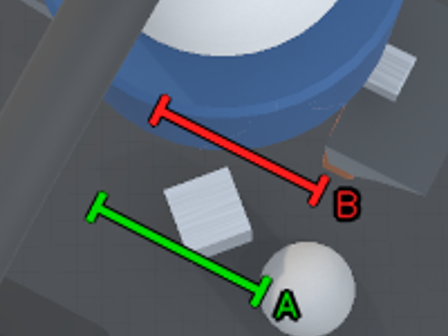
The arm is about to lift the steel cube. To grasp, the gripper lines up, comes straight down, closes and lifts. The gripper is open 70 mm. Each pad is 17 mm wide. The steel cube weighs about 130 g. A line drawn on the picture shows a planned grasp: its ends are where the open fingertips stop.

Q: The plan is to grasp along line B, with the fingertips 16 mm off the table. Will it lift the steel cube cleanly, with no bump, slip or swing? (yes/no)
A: no
